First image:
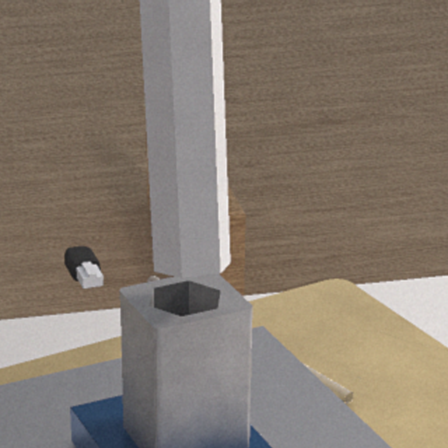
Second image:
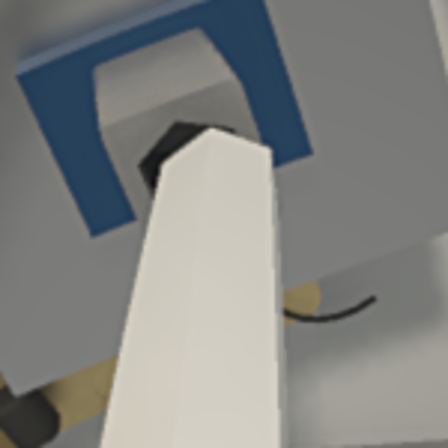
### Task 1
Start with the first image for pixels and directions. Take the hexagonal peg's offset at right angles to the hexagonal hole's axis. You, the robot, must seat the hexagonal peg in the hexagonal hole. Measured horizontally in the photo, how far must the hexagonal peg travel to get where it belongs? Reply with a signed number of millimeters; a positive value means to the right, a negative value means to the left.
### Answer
-2.4 mm

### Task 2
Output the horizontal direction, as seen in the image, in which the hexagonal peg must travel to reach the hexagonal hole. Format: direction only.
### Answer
left

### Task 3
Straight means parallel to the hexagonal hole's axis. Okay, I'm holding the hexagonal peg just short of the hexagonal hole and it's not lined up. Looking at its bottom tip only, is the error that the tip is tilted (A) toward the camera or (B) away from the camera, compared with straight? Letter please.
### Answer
A

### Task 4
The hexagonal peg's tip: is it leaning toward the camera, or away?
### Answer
toward

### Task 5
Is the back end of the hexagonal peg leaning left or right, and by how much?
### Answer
Left, 2°

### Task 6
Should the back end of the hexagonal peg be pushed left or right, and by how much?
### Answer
Right, 2°

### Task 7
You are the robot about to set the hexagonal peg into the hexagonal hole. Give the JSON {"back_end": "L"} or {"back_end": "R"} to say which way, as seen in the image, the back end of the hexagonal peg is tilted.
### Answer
{"back_end": "L"}

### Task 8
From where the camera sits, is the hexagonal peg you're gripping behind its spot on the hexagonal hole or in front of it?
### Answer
In front

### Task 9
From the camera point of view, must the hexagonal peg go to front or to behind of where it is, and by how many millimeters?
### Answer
To behind, 3.6 mm
